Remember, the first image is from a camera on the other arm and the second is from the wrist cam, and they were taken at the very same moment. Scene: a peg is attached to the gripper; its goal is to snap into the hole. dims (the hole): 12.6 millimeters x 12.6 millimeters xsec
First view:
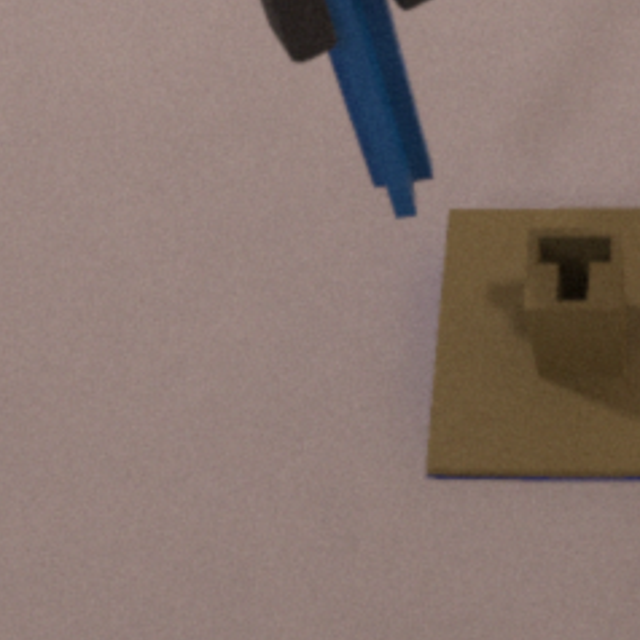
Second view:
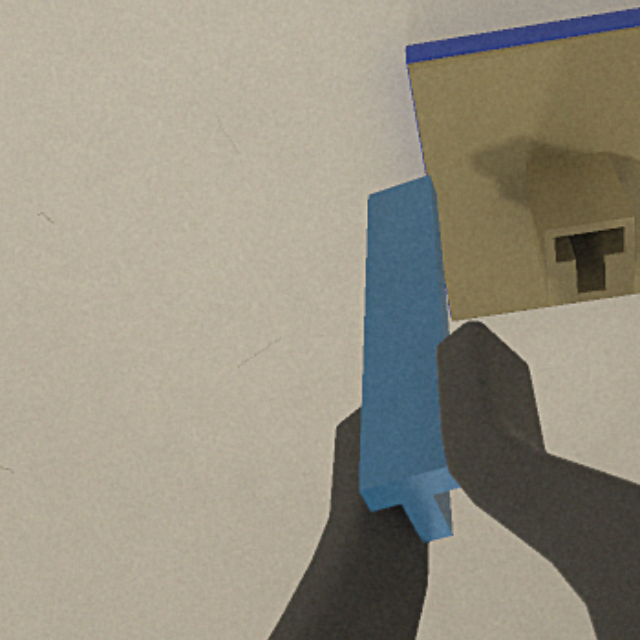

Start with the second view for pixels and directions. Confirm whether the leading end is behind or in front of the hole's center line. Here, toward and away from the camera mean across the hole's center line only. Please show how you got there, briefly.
The second view: leading end at (410, 213), hole at (590, 263)
The first view: leading end at (404, 192), hole at (573, 268)
Let g be the gap along the axis, d the offset away from the second view's camera, and s the offset to the right in the second view
s ≈ -29.8 mm
In the second view it looks -18.6 mm out along the axis: 0.55 g + 0.83 d + 0.14 s = -18.6
In the first view it looks 17.3 mm out along the axis: 0.5 g - 0.86 d - 0.06 s = 17.3
Solving: g = 0.5 mm, d = -17.7 mm
Answer: in front
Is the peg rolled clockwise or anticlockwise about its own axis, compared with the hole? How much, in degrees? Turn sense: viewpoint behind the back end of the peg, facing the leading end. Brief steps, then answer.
Across its leading end, its midline runs from (380, 222) to (440, 203)
Matched to the hole, that would run from (378, 217) to (441, 208)
So it's rolled about 10° anticlockwise
Answer: anticlockwise, 10°
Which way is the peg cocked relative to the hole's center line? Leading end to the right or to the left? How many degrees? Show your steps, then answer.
Leading end at (410, 213)
50 mm back along its center line: (417, 398)
If it were straight, that would be at (417, 398)
The difference has a component of 0.1 px to the left
At about 7.58 px/mm, that's 0.1 / 7.58 = 0.0 mm
Its back end leans asin(0.0 / 50) = 0° that way
Answer: 0°
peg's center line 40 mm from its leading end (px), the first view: (360, 50)
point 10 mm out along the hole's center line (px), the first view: (569, 237)
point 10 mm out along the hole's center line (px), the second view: (600, 293)
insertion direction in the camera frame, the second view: [-0.07, -0.69, 0.72]
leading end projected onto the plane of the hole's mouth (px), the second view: (410, 211)
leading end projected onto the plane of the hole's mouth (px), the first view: (405, 193)
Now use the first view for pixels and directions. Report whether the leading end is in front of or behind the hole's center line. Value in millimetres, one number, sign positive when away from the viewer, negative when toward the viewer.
+23.1
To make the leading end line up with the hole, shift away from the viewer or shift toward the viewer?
toward
